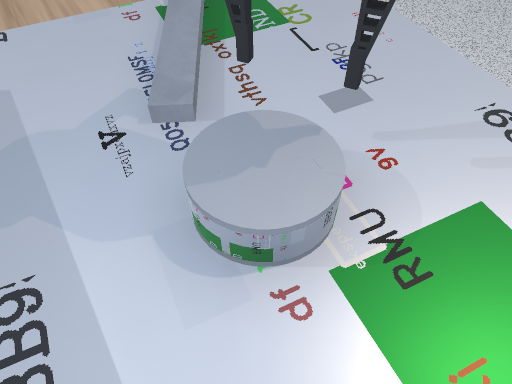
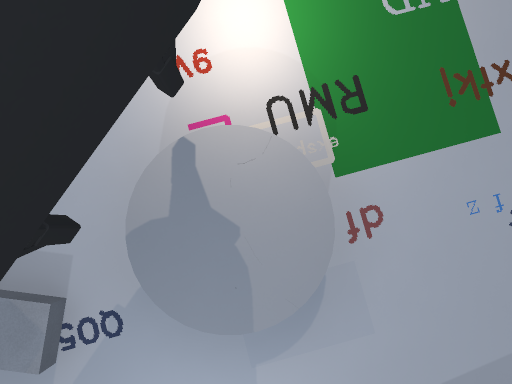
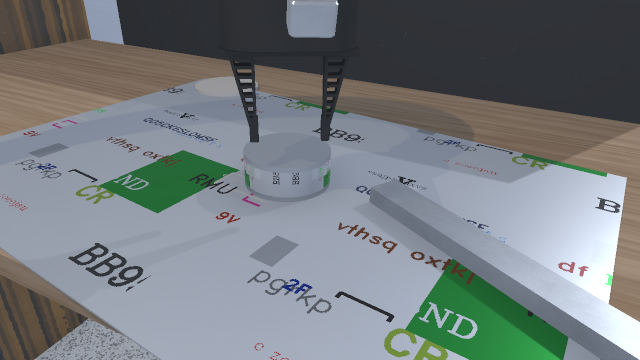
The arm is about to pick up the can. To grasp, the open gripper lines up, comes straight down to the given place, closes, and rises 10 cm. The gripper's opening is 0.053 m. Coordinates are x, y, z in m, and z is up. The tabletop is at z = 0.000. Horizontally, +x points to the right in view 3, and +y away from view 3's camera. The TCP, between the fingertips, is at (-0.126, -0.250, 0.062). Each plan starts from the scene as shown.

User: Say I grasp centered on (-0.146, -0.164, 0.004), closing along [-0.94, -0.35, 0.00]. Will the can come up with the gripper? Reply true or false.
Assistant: false

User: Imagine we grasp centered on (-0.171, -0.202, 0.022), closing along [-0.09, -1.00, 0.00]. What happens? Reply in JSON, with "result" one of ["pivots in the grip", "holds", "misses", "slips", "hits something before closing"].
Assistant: {"result": "slips"}

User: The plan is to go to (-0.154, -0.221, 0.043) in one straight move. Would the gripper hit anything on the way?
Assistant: No.

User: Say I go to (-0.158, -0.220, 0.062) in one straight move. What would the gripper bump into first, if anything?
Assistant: Nothing
